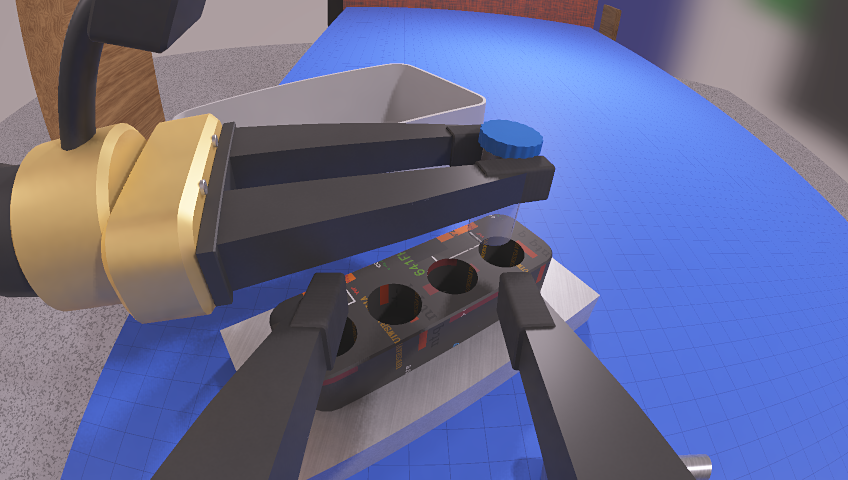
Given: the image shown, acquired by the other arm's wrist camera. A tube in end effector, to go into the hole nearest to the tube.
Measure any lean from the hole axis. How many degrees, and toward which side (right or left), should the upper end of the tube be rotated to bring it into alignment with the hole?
2° to the left

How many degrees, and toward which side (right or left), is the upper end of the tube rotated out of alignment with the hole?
2° to the right

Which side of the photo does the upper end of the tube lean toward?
The right.

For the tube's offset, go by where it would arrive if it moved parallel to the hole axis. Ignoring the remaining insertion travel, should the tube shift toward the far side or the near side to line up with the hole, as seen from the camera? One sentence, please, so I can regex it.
It should shift toward the far side.

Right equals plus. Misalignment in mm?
-7.7 mm
